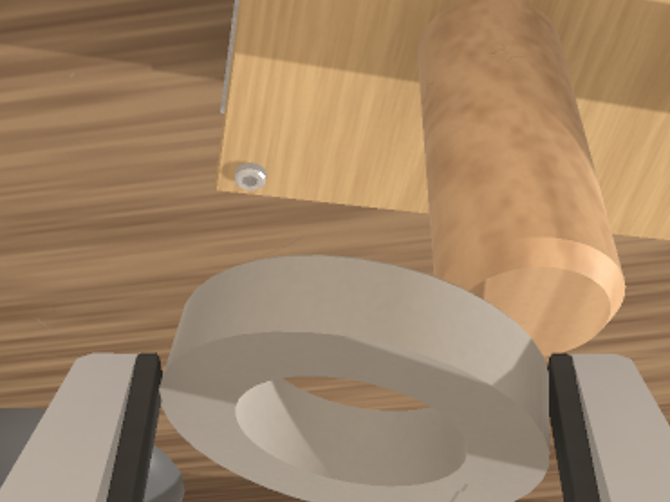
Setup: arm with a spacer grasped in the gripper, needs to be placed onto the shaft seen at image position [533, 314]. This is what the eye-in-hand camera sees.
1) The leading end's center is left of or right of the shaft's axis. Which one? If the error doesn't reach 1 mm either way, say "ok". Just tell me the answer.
Left
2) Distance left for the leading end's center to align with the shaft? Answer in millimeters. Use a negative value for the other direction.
-18.2
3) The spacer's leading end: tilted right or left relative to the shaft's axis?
Right
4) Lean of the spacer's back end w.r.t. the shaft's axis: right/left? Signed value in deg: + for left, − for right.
9
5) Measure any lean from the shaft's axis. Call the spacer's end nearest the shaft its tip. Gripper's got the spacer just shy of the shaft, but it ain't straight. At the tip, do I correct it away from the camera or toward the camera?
Away
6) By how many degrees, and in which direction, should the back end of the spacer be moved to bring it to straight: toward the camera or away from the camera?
3°, toward the camera
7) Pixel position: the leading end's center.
[361, 358]
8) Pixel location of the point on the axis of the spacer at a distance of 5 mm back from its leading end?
[353, 410]
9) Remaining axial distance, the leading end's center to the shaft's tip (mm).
4.4 mm
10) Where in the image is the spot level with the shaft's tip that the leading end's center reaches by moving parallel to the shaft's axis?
[361, 316]
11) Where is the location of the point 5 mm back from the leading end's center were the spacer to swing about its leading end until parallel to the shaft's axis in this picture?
[361, 408]
